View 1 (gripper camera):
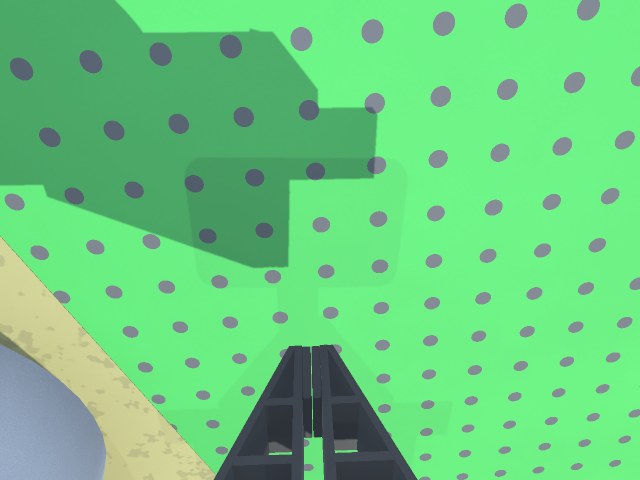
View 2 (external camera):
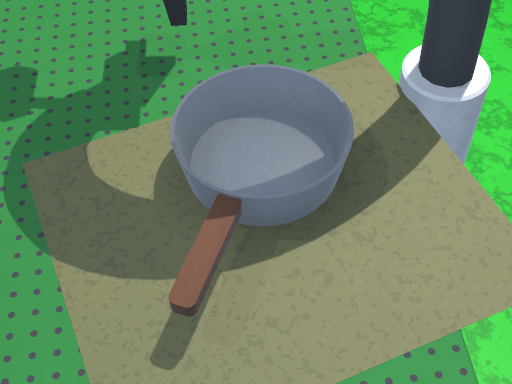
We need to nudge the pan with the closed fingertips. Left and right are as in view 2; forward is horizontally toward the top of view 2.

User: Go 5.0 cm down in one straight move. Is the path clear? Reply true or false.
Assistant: false
